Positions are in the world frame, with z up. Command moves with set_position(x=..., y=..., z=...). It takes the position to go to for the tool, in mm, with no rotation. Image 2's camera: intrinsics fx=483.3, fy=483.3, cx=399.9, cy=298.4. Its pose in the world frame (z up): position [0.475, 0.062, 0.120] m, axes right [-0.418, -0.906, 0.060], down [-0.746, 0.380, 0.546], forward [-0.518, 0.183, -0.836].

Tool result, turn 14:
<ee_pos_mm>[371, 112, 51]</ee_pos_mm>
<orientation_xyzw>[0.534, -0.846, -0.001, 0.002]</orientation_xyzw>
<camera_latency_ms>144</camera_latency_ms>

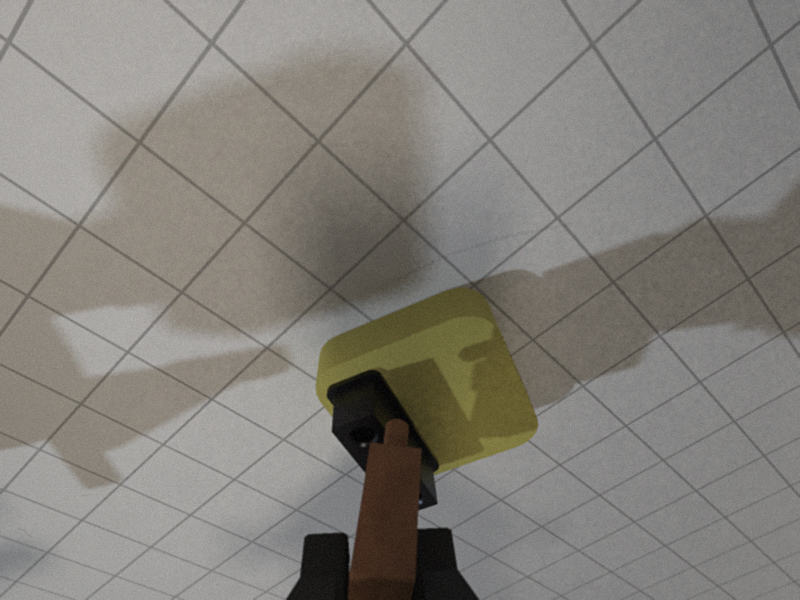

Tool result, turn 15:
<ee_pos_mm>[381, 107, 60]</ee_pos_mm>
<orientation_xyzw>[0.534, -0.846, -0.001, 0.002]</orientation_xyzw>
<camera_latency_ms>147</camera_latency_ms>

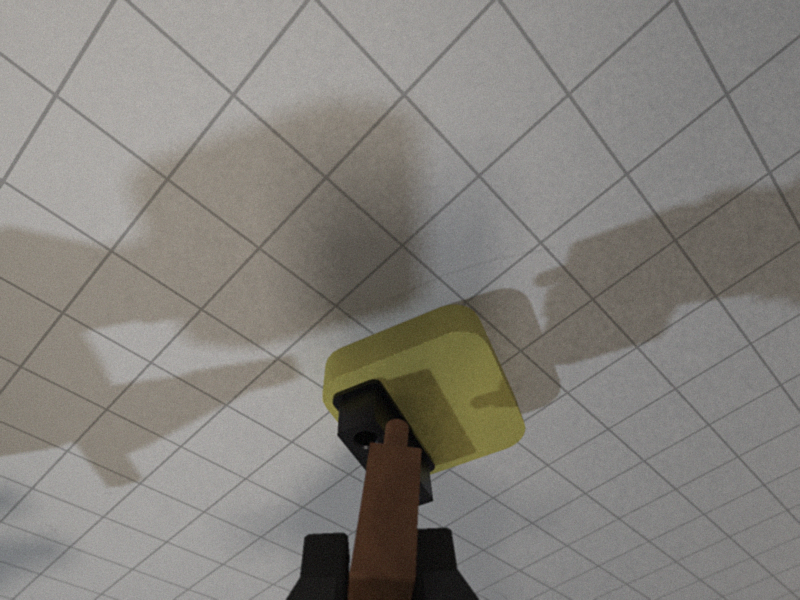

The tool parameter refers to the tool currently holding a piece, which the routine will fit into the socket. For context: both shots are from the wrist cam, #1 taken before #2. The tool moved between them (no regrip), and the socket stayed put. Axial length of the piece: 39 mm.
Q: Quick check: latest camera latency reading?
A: 147 ms

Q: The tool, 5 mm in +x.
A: set_position(x=386, y=107, z=60)

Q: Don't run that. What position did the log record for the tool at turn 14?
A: [371, 112, 51]

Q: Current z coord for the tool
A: 60
